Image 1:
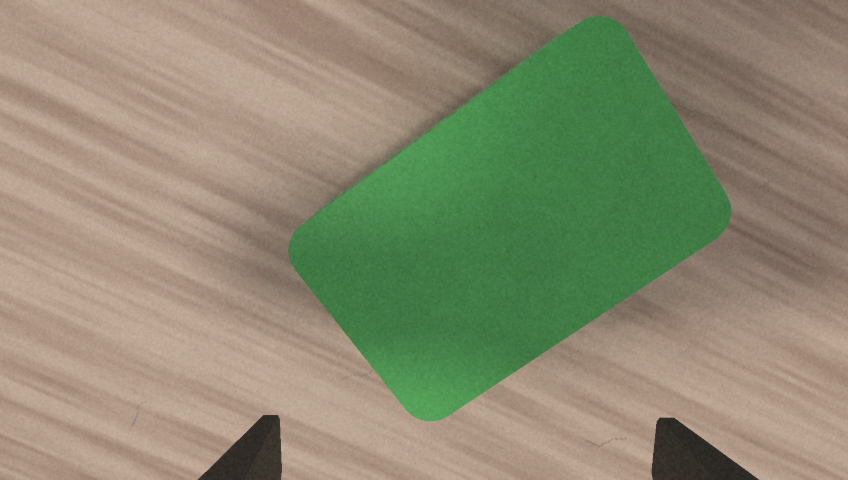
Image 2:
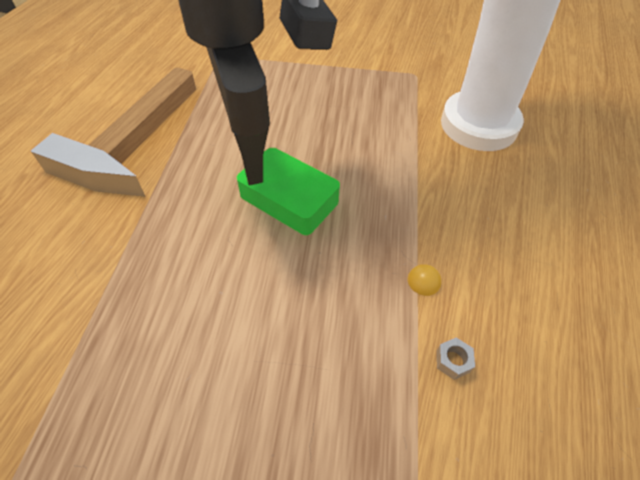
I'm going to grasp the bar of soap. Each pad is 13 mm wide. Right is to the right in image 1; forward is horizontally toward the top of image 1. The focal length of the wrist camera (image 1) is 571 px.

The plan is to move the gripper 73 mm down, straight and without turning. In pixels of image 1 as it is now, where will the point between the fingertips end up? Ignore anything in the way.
[448, 317]

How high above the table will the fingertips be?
-14 mm

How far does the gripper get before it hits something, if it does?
About 59 mm

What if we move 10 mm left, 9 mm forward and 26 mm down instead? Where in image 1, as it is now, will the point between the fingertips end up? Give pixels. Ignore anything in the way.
[413, 347]
